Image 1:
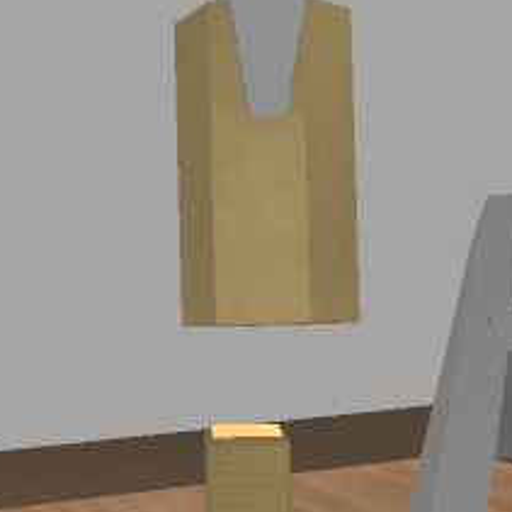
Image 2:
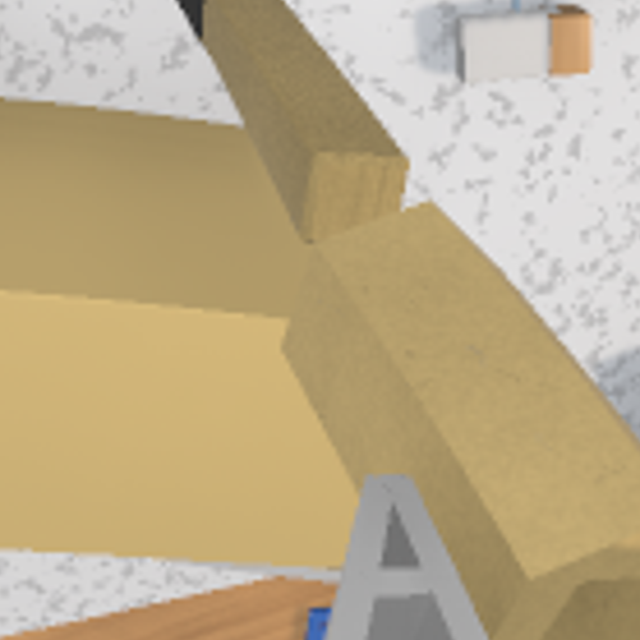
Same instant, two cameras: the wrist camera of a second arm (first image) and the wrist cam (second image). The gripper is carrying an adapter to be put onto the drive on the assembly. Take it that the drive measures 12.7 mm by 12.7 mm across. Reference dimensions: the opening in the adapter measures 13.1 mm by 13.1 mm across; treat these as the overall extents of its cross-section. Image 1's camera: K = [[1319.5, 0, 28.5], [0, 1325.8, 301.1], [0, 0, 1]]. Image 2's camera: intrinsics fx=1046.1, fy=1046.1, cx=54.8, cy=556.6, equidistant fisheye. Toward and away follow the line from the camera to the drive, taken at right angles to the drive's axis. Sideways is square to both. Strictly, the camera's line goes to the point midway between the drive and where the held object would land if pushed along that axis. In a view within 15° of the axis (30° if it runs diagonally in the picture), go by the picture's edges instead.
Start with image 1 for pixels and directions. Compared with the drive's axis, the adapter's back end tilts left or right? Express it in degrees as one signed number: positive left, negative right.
0
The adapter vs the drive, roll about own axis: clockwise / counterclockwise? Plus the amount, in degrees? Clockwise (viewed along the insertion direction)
Clockwise, 8 degrees
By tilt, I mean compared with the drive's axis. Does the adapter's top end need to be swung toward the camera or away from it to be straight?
The top end needs to be swung toward the camera.
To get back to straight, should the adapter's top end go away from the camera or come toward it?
Toward
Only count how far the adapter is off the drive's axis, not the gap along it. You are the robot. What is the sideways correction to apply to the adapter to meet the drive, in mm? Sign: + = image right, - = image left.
-4.0 mm
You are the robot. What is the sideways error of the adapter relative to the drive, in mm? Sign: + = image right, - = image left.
+4.0 mm
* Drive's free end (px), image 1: (245, 430)
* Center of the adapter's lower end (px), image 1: (269, 325)
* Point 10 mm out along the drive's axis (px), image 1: (244, 367)
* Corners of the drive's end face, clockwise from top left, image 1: (210, 424), (278, 423), (282, 436), (211, 437)
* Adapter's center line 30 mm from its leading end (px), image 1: (264, 132)
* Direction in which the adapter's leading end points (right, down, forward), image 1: [0.02, 1.00, -0.03]
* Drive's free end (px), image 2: (356, 204)
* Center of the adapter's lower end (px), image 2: (390, 303)
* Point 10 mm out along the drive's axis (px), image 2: (380, 244)
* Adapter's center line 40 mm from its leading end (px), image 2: (559, 560)
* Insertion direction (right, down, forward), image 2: [-0.04, -0.73, 0.69]
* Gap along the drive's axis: 16.5 mm
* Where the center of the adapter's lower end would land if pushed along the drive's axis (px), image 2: (351, 232)
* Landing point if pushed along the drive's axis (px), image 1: (271, 430)
